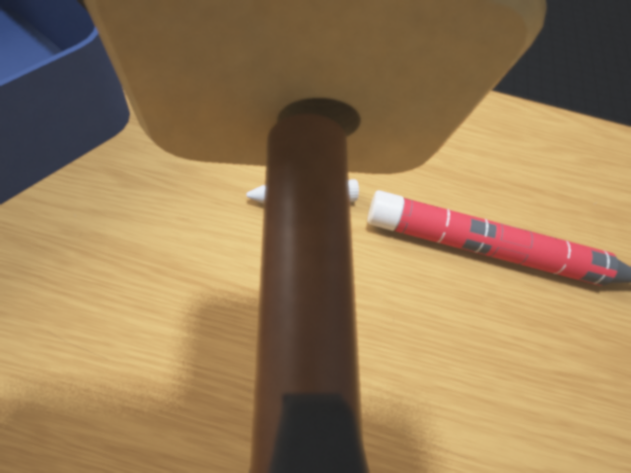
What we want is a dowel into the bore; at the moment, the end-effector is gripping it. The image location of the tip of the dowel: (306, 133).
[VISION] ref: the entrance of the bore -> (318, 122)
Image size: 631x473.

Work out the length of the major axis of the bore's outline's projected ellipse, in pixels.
83
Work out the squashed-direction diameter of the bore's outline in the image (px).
45
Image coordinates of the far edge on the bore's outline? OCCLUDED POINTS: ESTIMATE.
(318, 142)
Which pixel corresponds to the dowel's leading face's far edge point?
(307, 150)
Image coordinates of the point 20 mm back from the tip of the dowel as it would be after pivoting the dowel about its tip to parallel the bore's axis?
(304, 277)
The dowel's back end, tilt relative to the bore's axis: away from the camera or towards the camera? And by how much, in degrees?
11° towards
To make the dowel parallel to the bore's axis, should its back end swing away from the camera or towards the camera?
Away
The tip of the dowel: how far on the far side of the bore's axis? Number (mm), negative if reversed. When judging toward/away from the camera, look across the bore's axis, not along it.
0.9
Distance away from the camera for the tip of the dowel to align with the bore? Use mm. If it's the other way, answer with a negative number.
-0.9
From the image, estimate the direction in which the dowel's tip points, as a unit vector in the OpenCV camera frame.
[-0.01, -0.89, 0.46]
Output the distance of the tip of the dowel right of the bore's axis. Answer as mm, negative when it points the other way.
-1.6
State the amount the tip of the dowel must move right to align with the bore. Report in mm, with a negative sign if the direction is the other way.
1.6
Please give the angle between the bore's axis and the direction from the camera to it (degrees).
59
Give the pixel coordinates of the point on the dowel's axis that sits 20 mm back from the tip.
(307, 267)
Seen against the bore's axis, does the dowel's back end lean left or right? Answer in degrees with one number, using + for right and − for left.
1
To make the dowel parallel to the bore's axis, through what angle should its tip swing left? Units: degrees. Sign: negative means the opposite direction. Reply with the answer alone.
-1
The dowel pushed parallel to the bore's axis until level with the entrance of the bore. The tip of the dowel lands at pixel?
(307, 125)
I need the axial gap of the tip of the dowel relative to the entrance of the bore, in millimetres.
1.2
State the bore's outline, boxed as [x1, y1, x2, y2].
[277, 97, 360, 142]
